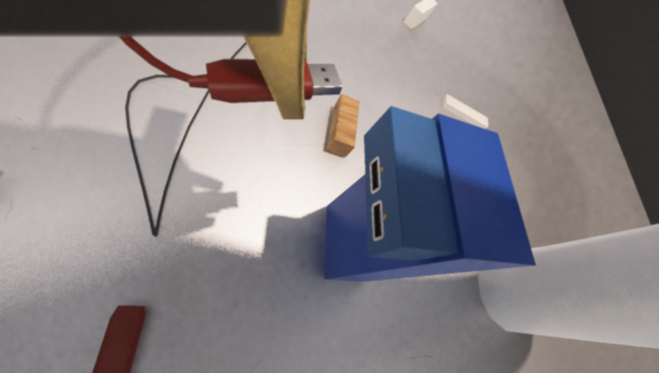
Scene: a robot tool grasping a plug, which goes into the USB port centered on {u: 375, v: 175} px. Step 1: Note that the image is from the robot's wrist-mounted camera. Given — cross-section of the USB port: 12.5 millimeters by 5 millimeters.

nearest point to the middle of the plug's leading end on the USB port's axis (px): (325, 164)

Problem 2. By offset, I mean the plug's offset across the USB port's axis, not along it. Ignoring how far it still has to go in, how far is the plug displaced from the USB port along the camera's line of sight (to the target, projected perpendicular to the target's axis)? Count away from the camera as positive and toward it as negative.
+14 mm

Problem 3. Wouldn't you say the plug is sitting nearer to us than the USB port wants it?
No
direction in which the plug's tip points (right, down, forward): [0.94, -0.15, 0.32]
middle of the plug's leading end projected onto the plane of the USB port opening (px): (383, 94)

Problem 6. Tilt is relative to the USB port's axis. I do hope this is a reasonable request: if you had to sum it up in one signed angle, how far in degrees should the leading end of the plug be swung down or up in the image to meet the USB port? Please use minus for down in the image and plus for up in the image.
-18°
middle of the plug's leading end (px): (337, 79)
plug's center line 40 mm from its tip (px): (229, 81)
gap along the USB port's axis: 21 mm
